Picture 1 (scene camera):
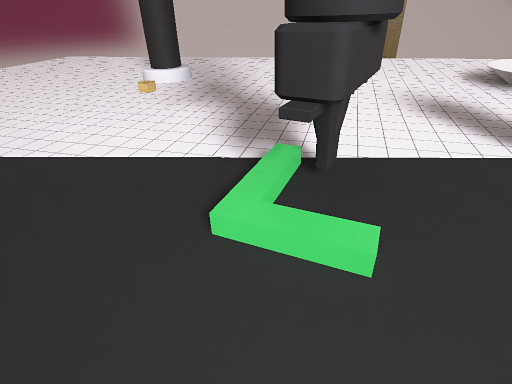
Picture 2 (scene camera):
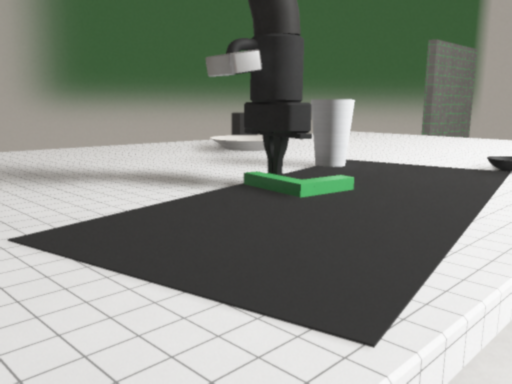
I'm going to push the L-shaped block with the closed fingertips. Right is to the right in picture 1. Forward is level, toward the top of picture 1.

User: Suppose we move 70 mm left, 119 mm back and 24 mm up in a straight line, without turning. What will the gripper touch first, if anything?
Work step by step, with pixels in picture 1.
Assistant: Path of the gripper's tip: (325, 162) to (205, 251)
Height above the table: 9 mm to 32 mm
Nothing is in the way.
Answer: Nothing
